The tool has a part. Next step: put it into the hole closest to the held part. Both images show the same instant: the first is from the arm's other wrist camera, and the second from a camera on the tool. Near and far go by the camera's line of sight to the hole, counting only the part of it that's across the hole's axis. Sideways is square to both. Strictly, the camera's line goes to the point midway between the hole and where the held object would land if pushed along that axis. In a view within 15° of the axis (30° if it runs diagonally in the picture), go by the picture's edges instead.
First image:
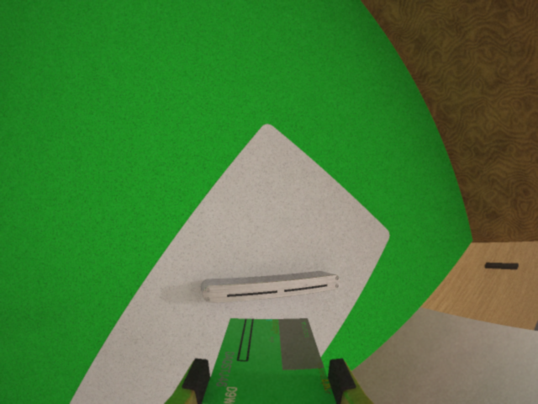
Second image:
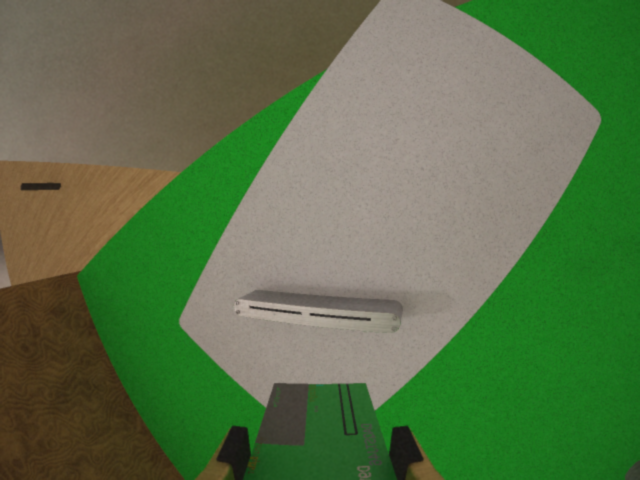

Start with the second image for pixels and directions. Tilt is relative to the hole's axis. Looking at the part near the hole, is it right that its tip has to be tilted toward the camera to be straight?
Yes

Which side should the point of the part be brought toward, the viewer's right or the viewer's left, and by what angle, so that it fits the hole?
The viewer's right, 13°

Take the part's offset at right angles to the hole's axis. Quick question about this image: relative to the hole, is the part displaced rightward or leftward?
It's displaced rightward.
